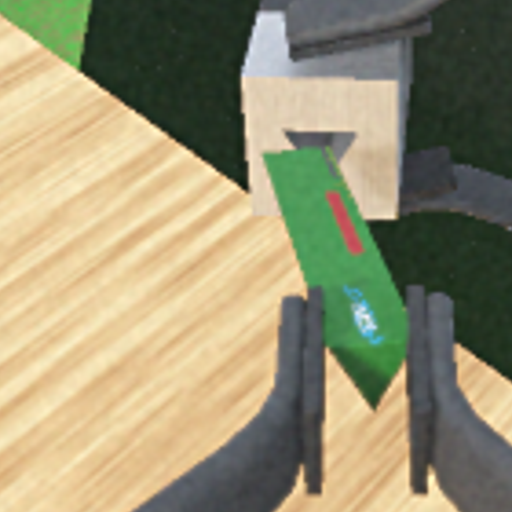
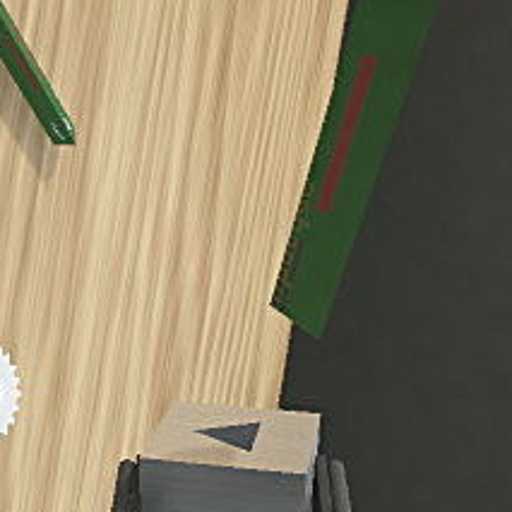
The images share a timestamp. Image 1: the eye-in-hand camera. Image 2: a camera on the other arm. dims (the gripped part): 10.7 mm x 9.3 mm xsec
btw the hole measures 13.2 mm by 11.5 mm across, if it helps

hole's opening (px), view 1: (321, 150)
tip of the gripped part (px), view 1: (296, 168)
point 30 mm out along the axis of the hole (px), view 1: (301, 258)
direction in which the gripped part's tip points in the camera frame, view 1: [-0.15, -0.52, 0.84]
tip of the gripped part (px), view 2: (305, 317)
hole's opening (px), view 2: (234, 434)
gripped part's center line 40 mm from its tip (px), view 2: (388, 65)
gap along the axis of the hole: 21.2 mm
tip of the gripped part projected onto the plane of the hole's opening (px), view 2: (296, 436)
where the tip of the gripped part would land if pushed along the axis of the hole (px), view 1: (310, 95)
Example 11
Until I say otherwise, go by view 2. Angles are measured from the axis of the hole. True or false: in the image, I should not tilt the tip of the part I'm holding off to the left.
True
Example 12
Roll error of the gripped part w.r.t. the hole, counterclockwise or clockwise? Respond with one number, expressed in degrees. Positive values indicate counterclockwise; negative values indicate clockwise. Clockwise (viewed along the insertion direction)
0.0
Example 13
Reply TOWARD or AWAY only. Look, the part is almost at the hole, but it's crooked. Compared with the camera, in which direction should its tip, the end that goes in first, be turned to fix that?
TOWARD
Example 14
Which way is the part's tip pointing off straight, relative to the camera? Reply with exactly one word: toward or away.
away
